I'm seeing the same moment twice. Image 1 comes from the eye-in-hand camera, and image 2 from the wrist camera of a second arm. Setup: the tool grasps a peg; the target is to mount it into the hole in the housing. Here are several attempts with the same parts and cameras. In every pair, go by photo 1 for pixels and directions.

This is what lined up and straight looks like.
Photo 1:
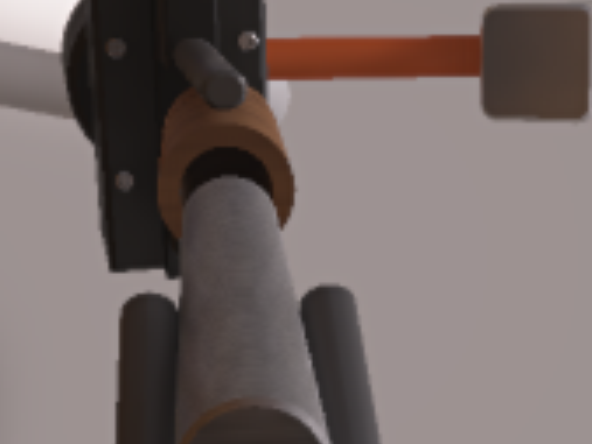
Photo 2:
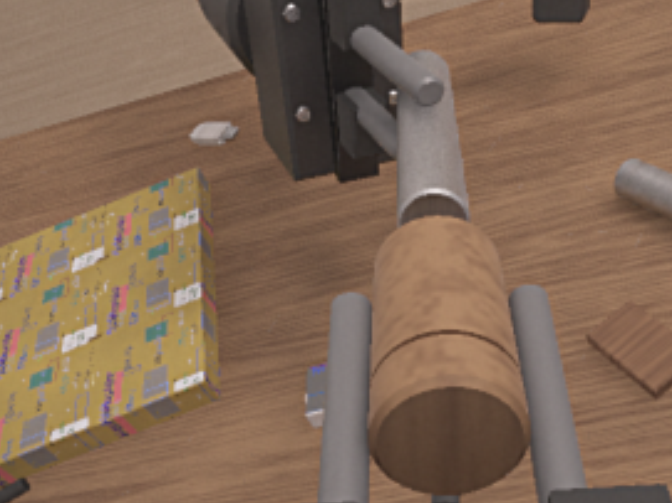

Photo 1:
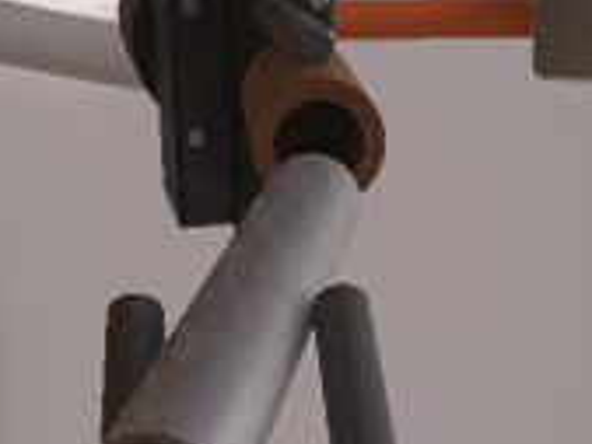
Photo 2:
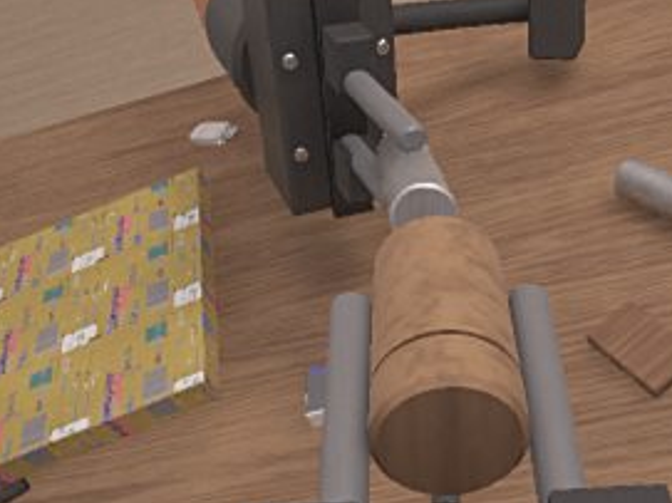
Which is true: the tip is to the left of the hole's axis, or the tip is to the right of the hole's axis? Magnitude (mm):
4.3 mm left
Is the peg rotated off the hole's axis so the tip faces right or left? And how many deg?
16° right
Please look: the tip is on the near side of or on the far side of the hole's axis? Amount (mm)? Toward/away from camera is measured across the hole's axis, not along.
0.7 mm to the far side
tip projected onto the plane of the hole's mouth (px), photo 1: (299, 155)
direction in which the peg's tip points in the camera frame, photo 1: [0.20, -0.39, 0.90]

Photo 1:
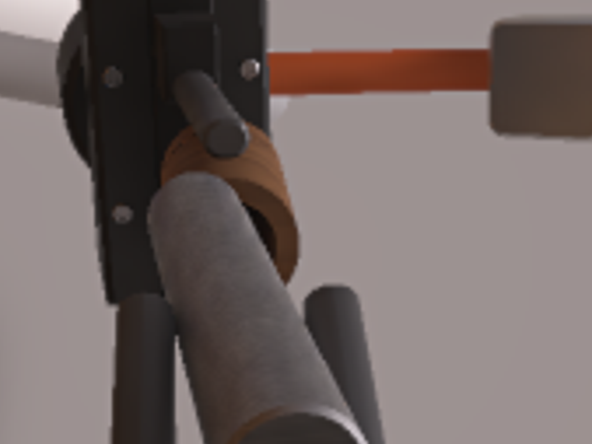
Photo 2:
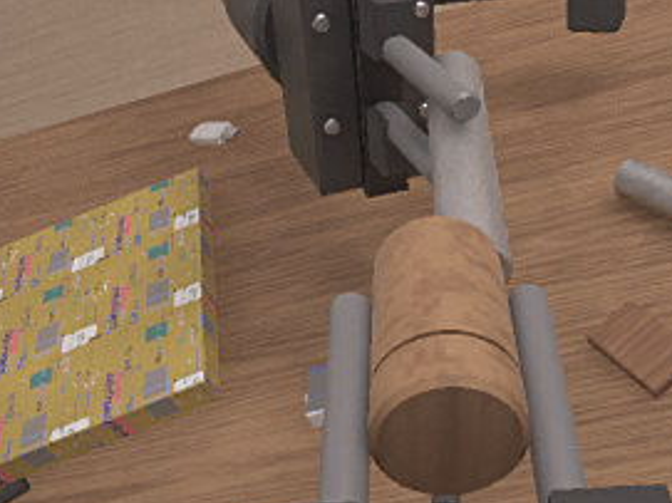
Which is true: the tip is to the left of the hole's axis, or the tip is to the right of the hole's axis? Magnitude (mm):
5.6 mm left
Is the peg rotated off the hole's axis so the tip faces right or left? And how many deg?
6° left
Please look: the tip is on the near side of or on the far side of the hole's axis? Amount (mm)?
8.5 mm to the near side
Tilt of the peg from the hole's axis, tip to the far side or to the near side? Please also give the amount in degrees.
0°
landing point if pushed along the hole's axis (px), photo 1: (195, 204)
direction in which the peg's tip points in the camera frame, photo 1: [-0.18, -0.32, 0.93]
